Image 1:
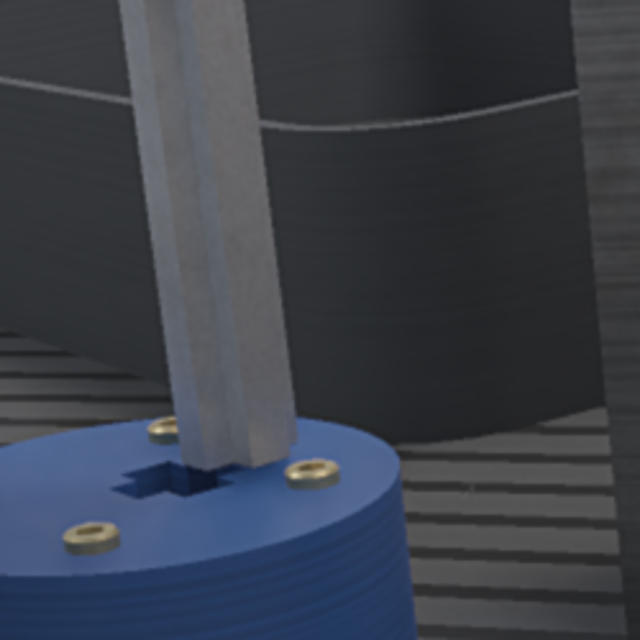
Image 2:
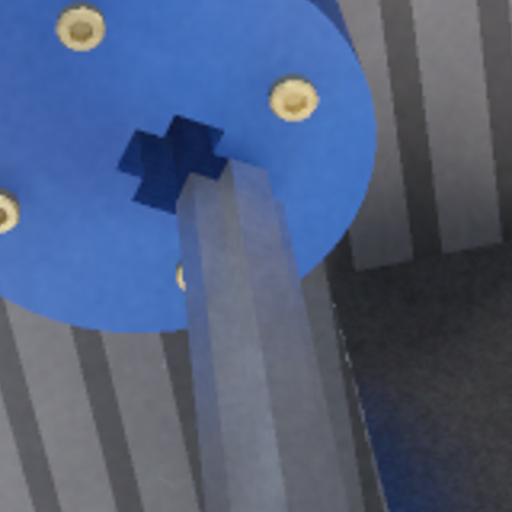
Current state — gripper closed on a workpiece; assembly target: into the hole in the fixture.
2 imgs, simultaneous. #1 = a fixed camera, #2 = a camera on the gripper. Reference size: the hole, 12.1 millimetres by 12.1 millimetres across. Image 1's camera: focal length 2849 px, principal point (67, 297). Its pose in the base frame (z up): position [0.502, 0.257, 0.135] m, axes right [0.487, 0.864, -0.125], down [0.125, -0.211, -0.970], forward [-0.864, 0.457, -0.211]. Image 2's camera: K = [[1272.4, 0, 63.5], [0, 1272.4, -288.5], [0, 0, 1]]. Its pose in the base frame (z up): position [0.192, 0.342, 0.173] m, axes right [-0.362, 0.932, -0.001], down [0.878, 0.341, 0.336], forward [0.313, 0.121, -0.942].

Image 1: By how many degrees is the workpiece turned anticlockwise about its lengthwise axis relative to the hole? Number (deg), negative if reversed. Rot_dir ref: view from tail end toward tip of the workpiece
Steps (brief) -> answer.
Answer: Across its tip, its midline runs from (194, 468) to (286, 440)
Matched to the hole, that would run from (193, 468) to (286, 440)
So it's rolled about 1° anticlockwise
=> 1
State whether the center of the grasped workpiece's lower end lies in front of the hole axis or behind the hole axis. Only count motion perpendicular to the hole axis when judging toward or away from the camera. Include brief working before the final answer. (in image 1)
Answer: Image 1: tip at (240, 454), hole at (176, 478)
Image 2: tip at (229, 201), hole at (177, 166)
Let g be the gap along the axis, d the offset away from image 1's camera, and s the offset to the right in image 1
s ≈ 6.4 mm
In image 1 it looks 1.6 mm out along the axis: 0.96 g + 0.28 d = 1.6
In image 2 it looks 5.0 mm across the axis (right is positive): 0.86 d + 0.51 s = 5.0
Solving: g = 1.1 mm, d = 2.0 mm
=> behind
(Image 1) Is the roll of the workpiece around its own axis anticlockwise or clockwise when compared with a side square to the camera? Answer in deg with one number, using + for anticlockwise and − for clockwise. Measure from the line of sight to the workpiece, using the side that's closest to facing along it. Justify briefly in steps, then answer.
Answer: Across its tip, its midline runs from (194, 468) to (286, 440)
Square to the camera, that would run from (185, 461) to (296, 447)
So it's rolled about 32° anticlockwise
=> 32
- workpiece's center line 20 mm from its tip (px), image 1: (214, 252)
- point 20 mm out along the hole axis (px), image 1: (152, 275)
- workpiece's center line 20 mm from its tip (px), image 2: (252, 350)
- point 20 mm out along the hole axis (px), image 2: (195, 310)
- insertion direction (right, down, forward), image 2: [0.00, -0.34, 0.94]
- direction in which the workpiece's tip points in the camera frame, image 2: [0.01, -0.33, 0.94]
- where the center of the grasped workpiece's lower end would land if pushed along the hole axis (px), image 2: (227, 194)
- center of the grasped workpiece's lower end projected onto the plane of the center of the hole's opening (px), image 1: (242, 465)
